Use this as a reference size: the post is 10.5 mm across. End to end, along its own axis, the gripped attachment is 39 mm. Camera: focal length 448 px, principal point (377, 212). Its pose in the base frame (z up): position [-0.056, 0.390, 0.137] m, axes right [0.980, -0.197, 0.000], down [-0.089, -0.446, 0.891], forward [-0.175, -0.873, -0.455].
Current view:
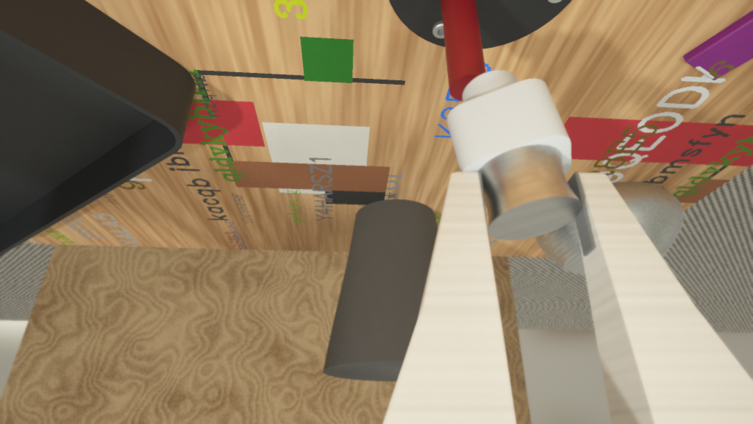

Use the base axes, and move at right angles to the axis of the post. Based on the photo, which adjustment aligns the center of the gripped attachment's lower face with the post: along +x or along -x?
-x
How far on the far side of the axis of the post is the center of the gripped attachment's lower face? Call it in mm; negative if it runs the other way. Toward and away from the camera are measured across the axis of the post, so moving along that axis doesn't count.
-2
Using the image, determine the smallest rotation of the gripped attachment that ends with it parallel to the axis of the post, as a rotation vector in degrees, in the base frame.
[-1, -8, 0]
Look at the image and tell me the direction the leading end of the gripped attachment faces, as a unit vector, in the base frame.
[-0.15, 0.01, -0.99]
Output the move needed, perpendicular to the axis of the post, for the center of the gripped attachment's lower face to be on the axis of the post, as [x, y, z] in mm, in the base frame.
[-5.1, -2.5, 0.0]
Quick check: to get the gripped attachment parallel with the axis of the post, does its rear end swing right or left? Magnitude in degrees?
Left, 8 deg
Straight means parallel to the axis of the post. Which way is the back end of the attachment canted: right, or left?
It's canted right.
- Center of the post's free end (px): (468, 88)
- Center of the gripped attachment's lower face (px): (489, 90)
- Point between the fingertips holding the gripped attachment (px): (524, 176)
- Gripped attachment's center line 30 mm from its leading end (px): (522, 185)
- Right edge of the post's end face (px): (487, 84)
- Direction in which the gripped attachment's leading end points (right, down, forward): [-0.14, -0.87, 0.46]
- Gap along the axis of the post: 4 mm
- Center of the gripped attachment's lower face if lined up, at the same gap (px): (469, 98)
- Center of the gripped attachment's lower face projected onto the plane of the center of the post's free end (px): (487, 79)
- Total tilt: 8 deg
